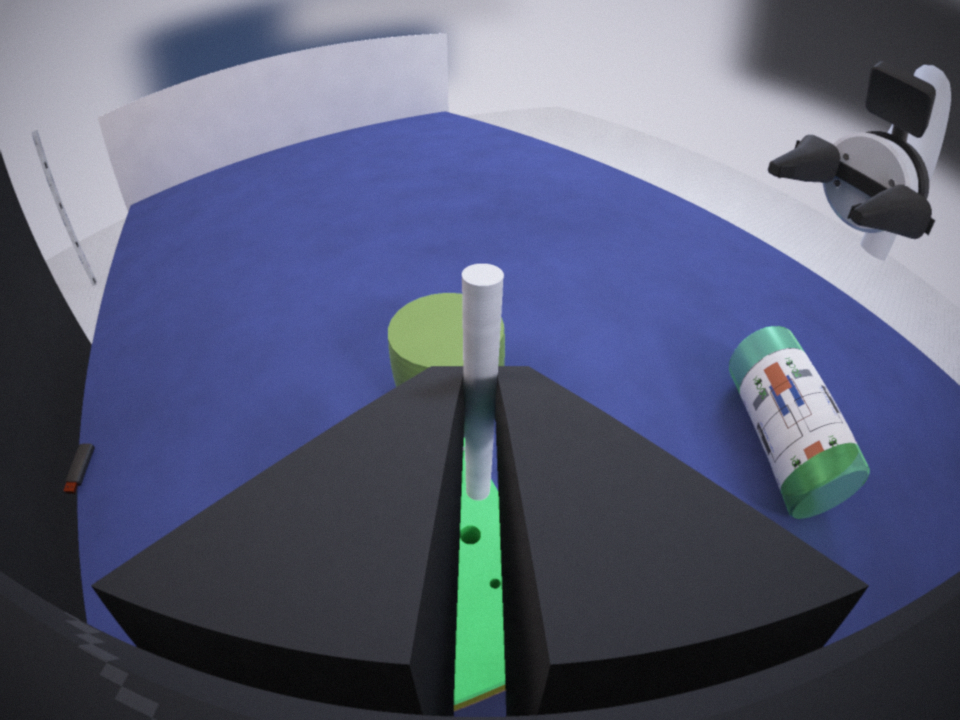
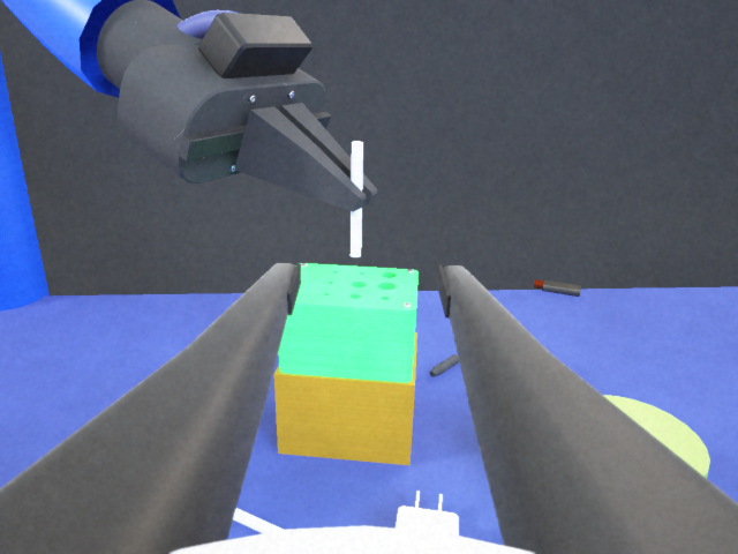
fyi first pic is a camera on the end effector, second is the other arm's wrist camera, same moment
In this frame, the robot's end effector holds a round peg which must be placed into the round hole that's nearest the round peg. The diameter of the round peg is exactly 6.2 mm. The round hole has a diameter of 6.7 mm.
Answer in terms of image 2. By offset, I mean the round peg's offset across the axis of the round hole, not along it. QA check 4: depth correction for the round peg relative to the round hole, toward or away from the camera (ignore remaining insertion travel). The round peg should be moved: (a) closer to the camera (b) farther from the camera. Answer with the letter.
b
